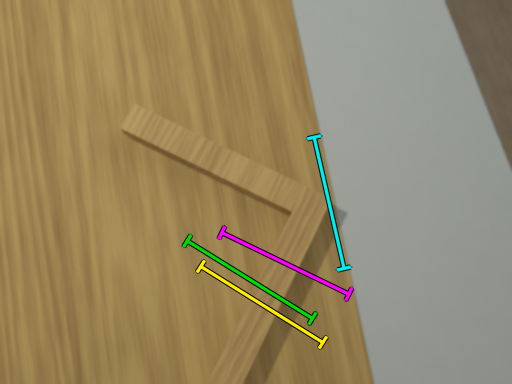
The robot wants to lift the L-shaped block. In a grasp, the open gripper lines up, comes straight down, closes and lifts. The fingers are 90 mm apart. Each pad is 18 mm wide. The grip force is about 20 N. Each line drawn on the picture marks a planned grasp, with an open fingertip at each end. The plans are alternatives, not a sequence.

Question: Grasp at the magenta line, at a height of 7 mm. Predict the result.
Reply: It's held firmly, and lifts cleanly.

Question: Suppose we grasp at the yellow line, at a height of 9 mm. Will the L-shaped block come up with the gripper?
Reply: Yes.

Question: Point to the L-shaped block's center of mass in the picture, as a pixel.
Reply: (242, 227)
